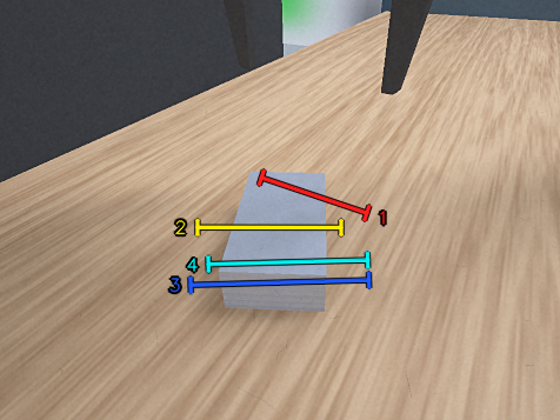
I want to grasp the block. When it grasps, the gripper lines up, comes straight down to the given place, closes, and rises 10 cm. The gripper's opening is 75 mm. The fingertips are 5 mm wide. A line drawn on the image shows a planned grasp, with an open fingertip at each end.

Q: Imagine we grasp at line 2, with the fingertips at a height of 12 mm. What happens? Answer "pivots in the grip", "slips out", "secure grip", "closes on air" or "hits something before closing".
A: secure grip
